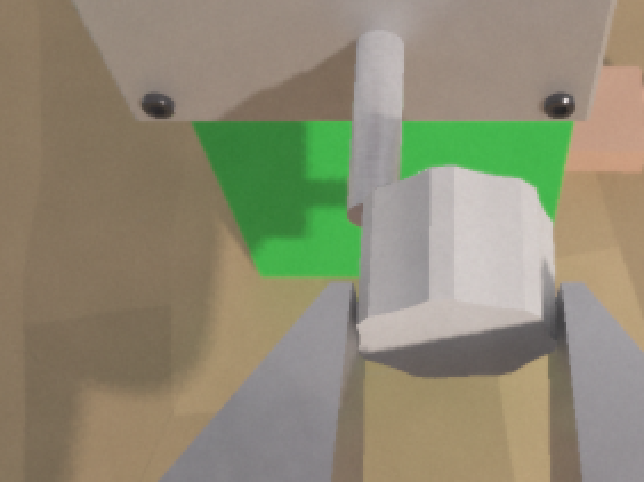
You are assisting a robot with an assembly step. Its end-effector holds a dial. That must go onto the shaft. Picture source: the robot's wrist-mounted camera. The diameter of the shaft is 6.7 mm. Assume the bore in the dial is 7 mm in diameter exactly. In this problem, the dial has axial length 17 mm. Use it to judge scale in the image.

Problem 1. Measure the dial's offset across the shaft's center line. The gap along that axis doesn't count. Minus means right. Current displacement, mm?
-10.4 mm
